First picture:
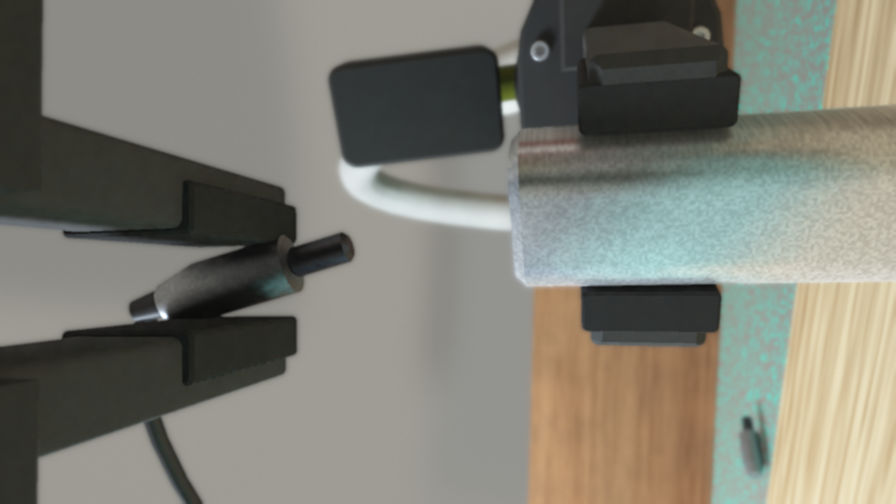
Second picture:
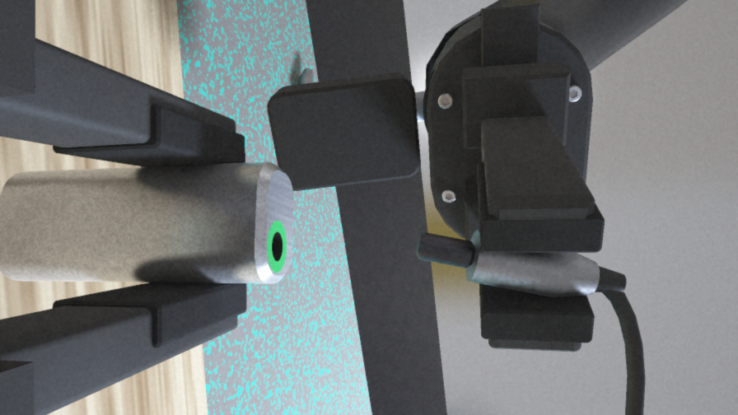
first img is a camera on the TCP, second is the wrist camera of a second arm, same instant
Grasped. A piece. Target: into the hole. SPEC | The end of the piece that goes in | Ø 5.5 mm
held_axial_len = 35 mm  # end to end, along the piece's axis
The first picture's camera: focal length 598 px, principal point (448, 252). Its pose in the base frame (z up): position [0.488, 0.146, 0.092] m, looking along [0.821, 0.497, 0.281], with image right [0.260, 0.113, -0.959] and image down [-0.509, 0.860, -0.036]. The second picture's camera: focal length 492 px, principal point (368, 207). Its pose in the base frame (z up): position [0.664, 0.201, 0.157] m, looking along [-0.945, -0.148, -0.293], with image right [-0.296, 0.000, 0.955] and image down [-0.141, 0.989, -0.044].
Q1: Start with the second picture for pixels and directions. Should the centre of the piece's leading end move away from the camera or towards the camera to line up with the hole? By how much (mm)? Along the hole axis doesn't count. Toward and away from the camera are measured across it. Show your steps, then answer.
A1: The second picture: leading end at (418, 245), hole at (277, 246)
The first picture: leading end at (350, 245), hole at (516, 231)
Let g be the gap along the axis, d the offset away from the second picture's camera, and s the offset downward in the second picture
s ≈ -0.1 mm
In the second picture it looks 27.6 mm out along the axis: 0.93 g + 0.37 d = 27.6
In the first picture it looks 1.5 mm across the axis (down is positive): 0.42 d + 0.91 s = 1.5
Solving: g = 28.2 mm, d = 3.8 mm
So: Towards, 3.8 mm

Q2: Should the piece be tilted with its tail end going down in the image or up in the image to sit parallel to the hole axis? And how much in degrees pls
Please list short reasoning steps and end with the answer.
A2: Leading end at (418, 245)
30 mm back along its center line: (566, 273)
If it were straight, that would be at (578, 244)
The difference has a component of 29.9 px down in the image
At about 5.22 px/mm, that's 29.9 / 5.22 = 5.7 mm
Its tail end leans asin(5.7 / 30) = 11° that way, so its leading end points up in the image
So: Up, 11 degrees

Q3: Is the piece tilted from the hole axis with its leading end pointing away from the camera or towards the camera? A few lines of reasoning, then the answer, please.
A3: If it were straight, the piece would be seen about 85° from end-on
It's seen about 96° from end-on
Its tail end leans 96 - 85 = 11° away from the camera, so its leading end points towards the camera
So: Towards
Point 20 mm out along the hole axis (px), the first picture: (401, 235)
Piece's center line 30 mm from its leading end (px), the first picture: (191, 294)
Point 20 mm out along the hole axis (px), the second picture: (374, 246)
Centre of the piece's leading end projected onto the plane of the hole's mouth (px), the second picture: (284, 245)
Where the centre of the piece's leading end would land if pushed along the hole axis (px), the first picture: (515, 240)
